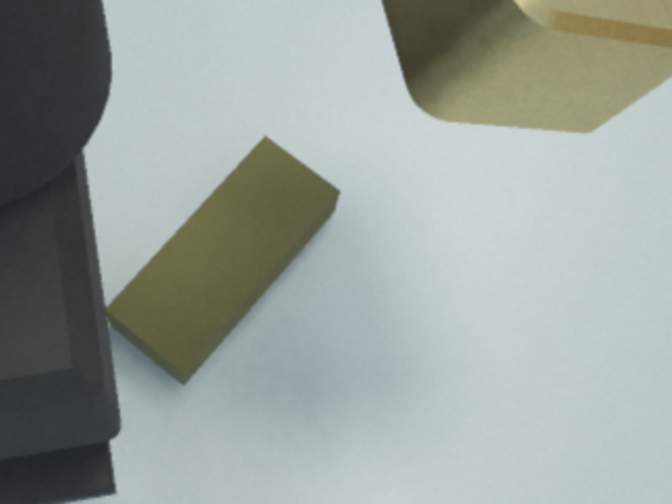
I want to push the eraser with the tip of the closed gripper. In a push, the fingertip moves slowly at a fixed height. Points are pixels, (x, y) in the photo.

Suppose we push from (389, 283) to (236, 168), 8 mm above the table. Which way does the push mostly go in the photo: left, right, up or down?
left

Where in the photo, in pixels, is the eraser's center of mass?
(225, 258)

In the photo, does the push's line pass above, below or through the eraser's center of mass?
Above it

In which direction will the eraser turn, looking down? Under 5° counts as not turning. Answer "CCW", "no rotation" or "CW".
CCW
